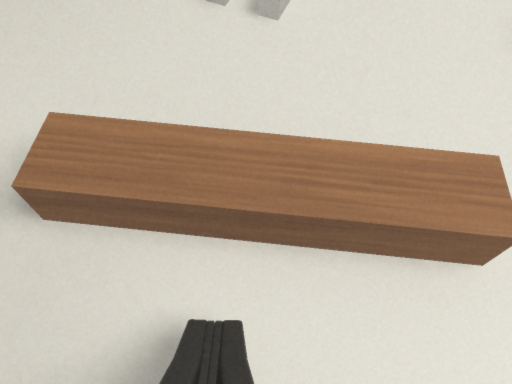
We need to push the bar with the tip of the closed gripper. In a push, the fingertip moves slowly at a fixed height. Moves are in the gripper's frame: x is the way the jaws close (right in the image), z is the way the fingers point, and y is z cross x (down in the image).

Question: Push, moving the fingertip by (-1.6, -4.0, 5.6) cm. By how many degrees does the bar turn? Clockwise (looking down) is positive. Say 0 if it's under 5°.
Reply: 18

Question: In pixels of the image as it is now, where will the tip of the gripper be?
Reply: (189, 176)

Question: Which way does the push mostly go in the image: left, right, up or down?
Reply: up
